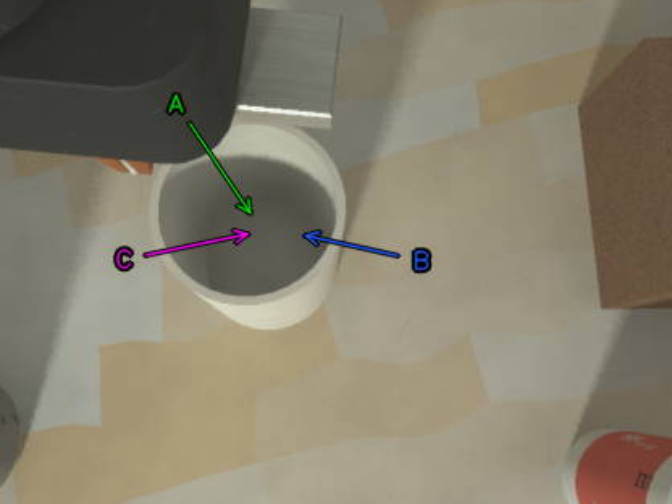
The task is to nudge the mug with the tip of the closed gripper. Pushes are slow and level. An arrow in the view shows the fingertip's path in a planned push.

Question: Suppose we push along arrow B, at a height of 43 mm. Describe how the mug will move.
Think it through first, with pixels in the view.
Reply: The push goes from [398, 255] to [305, 235].
In the view, it goes mostly left.
The center of mass is at [264, 231].
The push's line passes through the center of mass.
Pushing left, through the center of mass, slides it with almost no turn.
Answer: It slides along with almost no turn.
